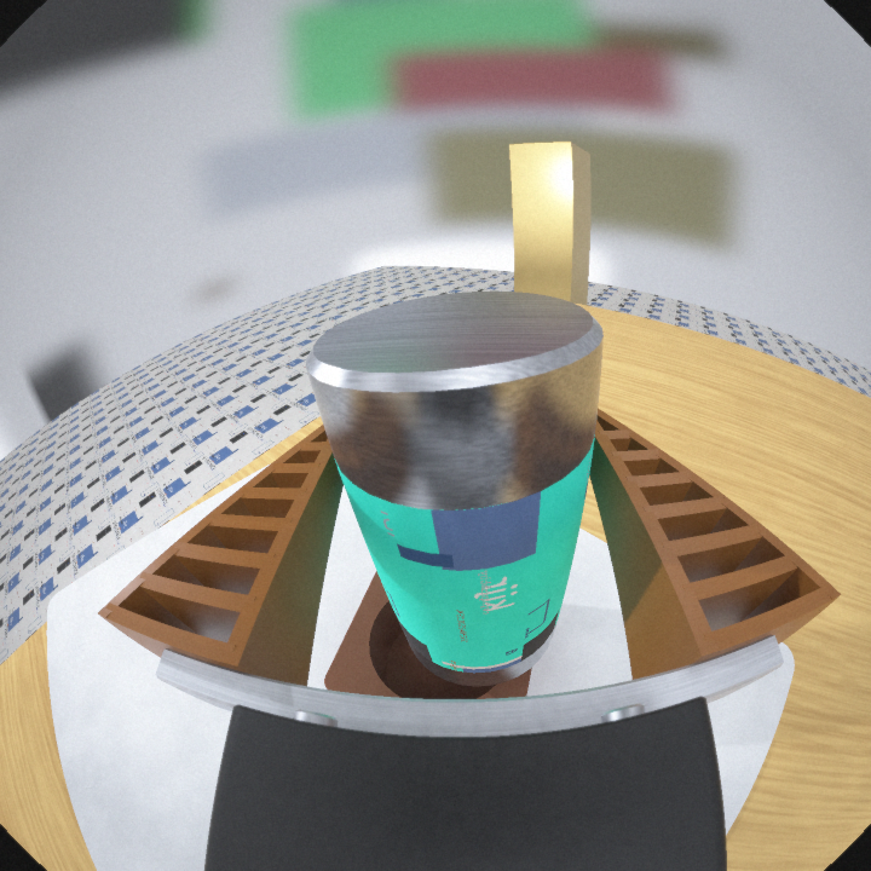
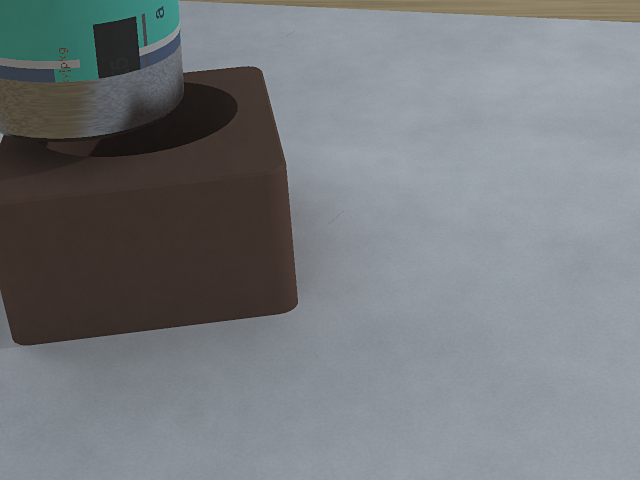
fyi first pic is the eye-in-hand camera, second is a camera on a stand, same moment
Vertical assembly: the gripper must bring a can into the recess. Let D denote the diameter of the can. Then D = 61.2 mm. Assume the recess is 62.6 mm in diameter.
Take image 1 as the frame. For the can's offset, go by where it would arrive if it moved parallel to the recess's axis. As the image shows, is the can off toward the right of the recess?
Yes
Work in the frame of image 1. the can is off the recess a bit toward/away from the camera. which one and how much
away, 3.9 mm
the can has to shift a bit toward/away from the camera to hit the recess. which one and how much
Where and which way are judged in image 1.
toward, 3.9 mm
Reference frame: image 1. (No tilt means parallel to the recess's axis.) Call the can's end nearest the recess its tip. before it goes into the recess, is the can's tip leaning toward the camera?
yes
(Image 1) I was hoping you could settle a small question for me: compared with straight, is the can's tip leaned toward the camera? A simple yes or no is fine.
Yes
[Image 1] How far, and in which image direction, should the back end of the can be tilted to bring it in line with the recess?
2.8° to the right
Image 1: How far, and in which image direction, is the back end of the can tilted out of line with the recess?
2.8° to the left
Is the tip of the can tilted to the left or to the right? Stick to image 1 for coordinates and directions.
The tip is tilted to the right.
